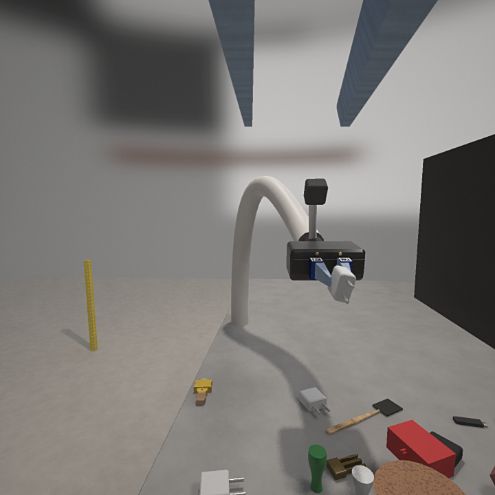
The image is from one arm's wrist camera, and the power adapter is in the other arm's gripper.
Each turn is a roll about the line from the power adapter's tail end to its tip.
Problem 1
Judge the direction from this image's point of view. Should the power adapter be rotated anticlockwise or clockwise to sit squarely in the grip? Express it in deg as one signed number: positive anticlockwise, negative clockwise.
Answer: 13
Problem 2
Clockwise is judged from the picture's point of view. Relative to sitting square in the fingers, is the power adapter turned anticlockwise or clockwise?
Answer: clockwise
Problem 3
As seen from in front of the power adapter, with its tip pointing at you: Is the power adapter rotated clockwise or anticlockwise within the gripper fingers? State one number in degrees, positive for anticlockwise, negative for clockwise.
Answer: -13
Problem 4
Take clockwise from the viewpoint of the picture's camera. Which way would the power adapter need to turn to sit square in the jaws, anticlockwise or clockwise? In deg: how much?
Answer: anticlockwise, 13 deg
